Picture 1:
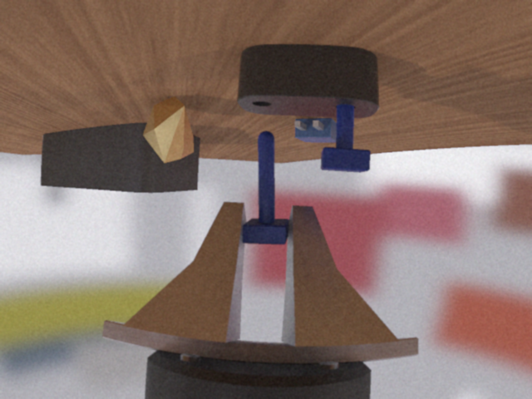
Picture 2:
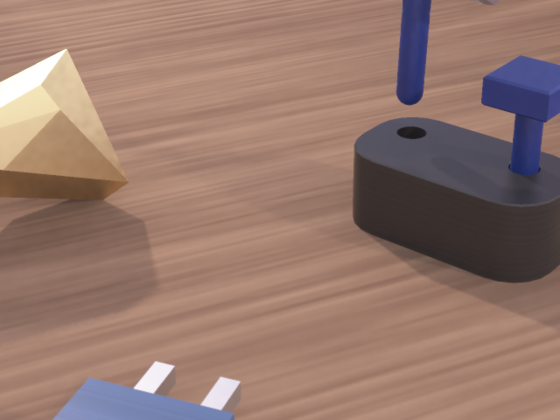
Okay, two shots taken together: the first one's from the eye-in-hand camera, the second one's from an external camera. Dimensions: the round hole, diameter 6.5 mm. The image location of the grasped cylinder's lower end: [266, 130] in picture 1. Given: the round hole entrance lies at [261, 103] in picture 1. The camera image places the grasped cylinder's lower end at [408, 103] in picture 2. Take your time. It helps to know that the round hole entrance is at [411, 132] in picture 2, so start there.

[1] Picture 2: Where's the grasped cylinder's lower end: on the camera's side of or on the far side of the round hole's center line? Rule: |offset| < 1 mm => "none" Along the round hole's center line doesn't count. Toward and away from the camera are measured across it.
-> camera's side
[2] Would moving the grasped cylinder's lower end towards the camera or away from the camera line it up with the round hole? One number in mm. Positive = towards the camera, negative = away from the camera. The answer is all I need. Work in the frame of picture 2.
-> -3.9
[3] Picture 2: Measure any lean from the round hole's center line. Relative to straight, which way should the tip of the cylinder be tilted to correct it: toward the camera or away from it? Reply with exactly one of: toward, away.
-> toward
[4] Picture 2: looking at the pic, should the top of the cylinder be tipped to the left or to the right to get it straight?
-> left
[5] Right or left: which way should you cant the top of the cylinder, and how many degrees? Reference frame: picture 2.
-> Left, 2 degrees
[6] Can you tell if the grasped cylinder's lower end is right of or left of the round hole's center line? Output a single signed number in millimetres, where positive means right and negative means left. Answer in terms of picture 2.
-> -0.9
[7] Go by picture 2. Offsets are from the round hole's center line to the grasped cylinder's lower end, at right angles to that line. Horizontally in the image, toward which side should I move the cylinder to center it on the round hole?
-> The right.
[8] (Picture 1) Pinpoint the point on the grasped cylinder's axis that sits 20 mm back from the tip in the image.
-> [266, 189]
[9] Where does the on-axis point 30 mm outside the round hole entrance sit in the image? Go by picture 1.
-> [256, 194]
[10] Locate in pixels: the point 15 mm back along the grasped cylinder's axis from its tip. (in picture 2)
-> [414, 37]
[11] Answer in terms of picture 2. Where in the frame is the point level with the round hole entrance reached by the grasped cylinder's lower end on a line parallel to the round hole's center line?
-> [407, 140]
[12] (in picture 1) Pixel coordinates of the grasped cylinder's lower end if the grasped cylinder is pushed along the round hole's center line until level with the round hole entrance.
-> [267, 106]
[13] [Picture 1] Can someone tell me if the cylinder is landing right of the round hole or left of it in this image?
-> It's landing right of it.
